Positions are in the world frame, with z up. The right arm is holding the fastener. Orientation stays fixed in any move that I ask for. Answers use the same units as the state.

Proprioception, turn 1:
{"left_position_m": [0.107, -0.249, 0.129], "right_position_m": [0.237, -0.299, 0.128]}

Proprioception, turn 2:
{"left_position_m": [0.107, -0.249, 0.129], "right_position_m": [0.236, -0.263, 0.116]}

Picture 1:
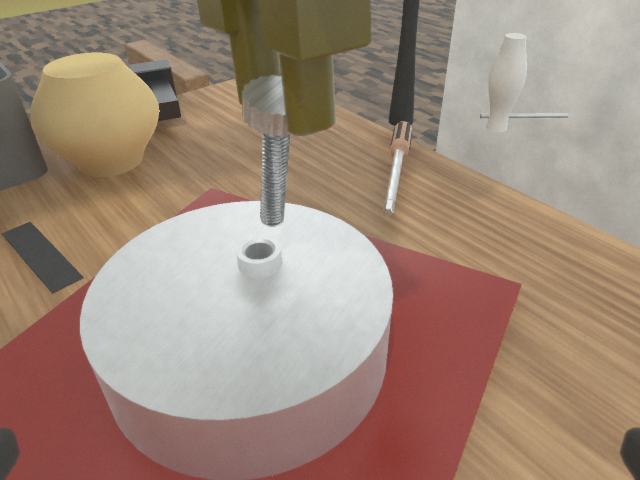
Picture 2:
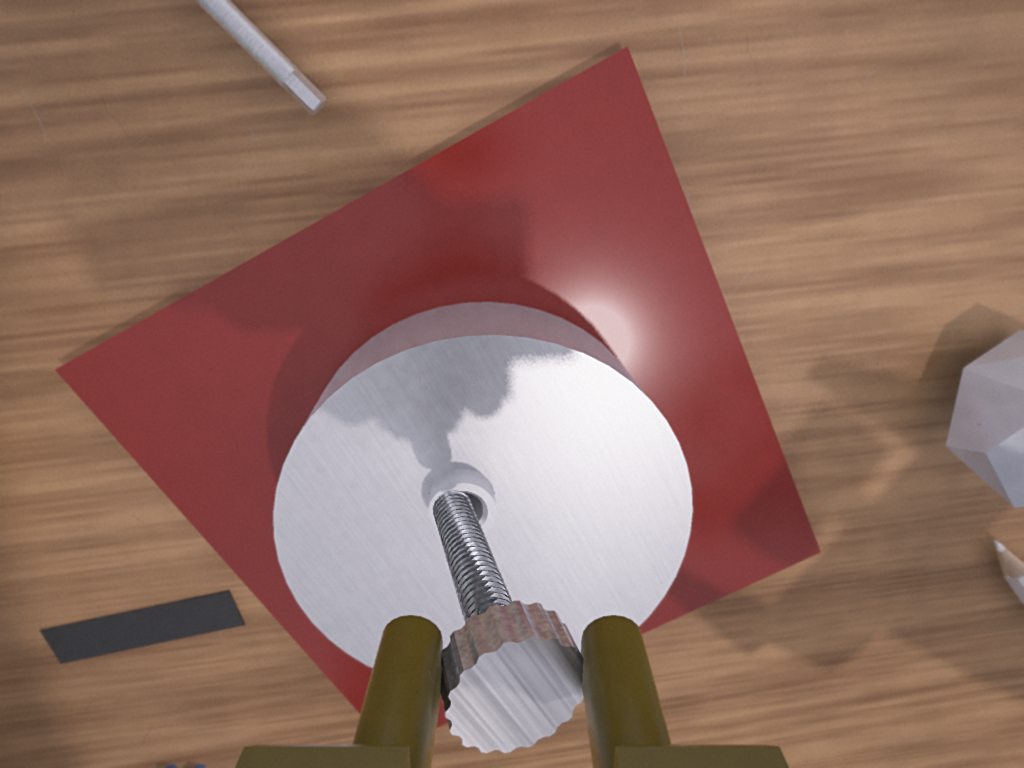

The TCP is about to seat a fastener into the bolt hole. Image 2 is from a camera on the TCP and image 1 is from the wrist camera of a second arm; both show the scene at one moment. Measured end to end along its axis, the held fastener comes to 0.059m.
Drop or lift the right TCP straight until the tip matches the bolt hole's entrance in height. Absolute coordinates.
[0.236, -0.263, 0.106]
